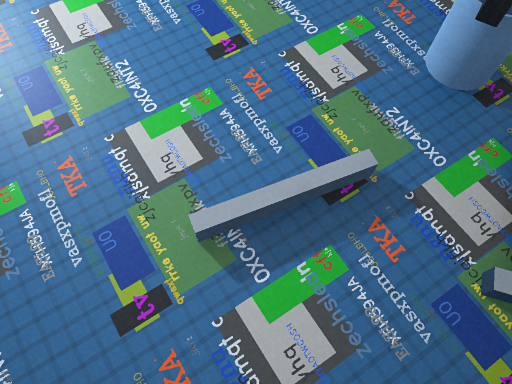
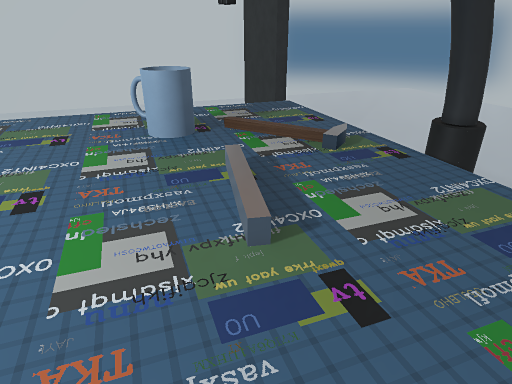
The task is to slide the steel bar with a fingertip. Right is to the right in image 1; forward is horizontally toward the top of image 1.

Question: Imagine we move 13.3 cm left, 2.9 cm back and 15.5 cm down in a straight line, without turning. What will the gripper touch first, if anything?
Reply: Nothing
